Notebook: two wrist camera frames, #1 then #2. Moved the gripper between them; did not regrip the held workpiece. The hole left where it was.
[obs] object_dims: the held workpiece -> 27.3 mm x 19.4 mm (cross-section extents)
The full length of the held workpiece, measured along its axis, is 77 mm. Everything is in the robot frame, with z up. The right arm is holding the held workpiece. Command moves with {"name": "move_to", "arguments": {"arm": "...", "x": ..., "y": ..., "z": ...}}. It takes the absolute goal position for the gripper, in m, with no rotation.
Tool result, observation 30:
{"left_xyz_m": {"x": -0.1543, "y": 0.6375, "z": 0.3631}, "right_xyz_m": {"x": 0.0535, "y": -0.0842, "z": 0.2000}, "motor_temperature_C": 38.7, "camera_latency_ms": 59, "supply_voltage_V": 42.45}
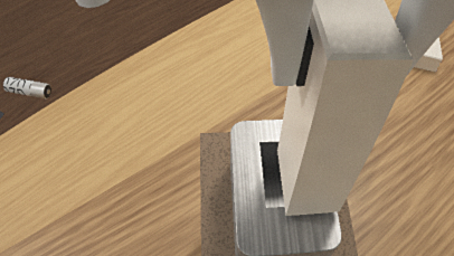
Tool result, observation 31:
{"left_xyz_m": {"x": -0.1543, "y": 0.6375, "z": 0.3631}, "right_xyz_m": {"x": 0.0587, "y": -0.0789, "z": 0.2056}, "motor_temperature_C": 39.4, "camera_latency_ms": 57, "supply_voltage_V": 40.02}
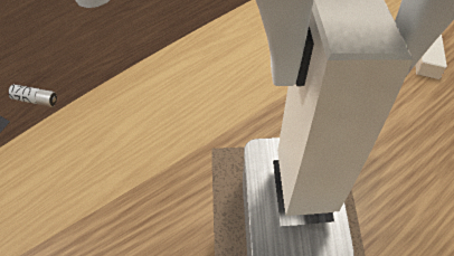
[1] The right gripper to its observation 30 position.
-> {"name": "move_to", "arguments": {"arm": "right", "x": 0.0535, "y": -0.0842, "z": 0.2000}}

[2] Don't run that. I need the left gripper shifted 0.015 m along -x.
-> {"name": "move_to", "arguments": {"arm": "left", "x": -0.1693, "y": 0.6375, "z": 0.3631}}

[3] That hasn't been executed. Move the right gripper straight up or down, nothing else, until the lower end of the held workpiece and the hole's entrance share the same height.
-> {"name": "move_to", "arguments": {"arm": "right", "x": 0.0587, "y": -0.0789, "z": 0.1982}}
